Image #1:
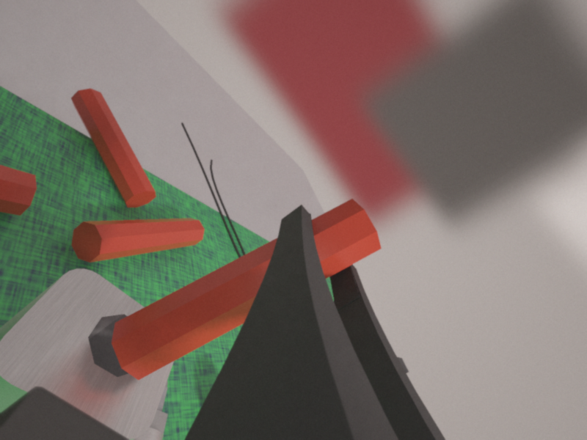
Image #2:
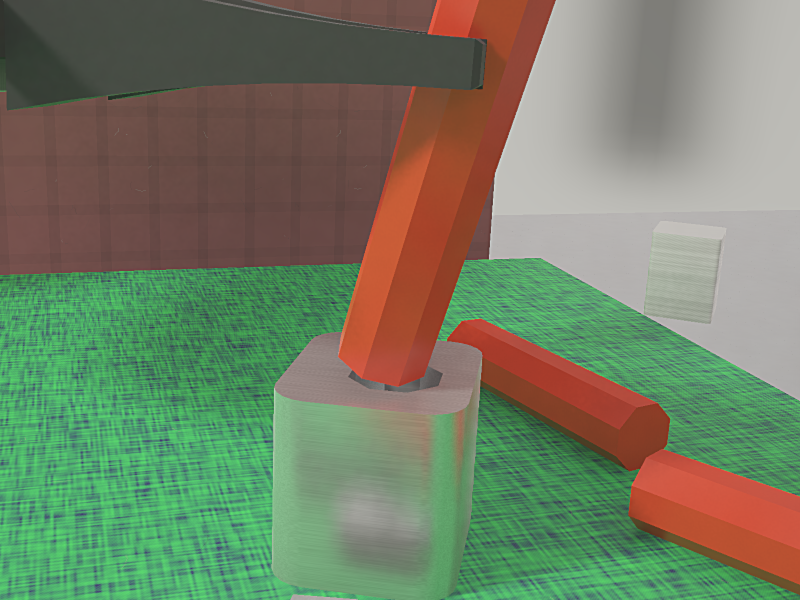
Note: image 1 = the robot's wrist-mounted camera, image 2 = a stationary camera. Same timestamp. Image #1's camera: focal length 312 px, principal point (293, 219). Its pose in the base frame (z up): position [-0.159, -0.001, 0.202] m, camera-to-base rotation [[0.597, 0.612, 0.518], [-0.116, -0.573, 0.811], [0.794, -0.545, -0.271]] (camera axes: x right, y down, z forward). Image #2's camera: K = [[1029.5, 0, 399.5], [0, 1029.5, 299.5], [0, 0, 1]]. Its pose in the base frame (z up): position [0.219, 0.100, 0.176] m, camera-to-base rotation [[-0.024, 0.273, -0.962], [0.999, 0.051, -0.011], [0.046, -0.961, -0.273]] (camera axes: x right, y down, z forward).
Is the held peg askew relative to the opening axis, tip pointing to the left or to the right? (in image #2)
Left

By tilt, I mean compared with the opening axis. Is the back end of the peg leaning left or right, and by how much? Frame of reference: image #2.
Right, 12°

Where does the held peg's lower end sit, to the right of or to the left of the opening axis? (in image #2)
Left
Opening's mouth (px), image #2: (396, 375)
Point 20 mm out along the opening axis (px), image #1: (148, 324)
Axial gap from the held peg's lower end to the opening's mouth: 7.3 mm
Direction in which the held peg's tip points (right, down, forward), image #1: [-0.88, 0.46, -0.07]

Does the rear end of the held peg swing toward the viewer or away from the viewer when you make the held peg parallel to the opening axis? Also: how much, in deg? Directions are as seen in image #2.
17° away

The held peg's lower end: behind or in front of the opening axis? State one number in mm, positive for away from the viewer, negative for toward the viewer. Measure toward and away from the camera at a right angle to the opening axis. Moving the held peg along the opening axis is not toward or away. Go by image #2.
-2.9
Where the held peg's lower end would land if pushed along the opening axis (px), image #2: (381, 377)
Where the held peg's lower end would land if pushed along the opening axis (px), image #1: (123, 354)
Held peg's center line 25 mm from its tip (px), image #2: (402, 292)
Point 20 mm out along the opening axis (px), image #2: (398, 315)
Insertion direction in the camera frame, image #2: [-0.05, 0.96, 0.27]
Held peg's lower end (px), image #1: (133, 348)
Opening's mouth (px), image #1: (120, 343)
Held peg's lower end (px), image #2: (382, 356)
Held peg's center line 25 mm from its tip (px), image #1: (181, 322)
